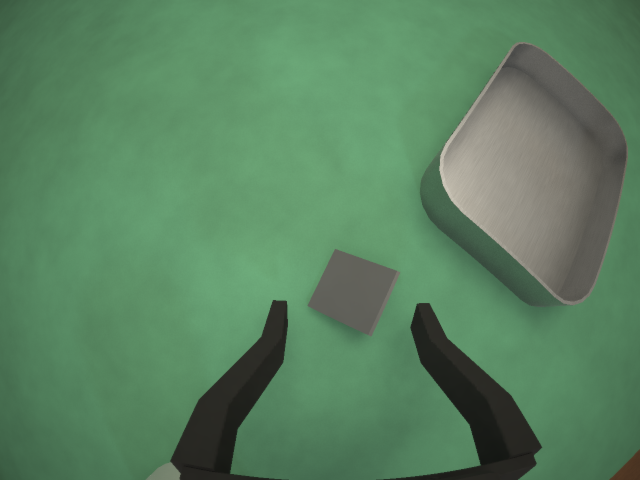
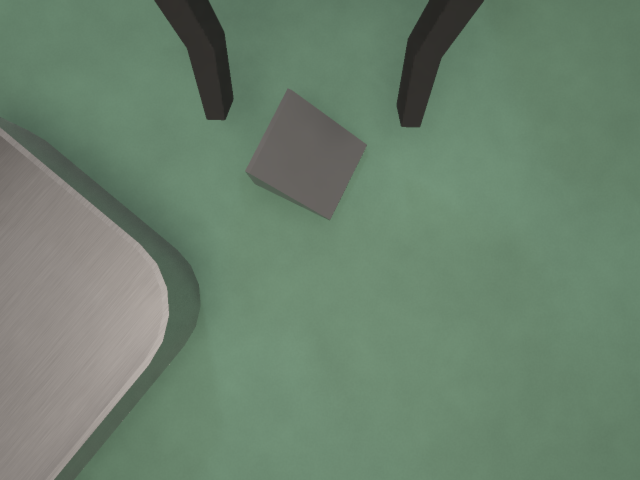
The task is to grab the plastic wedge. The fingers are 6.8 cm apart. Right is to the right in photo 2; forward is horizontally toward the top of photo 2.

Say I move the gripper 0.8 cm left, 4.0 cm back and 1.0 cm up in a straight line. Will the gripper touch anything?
No
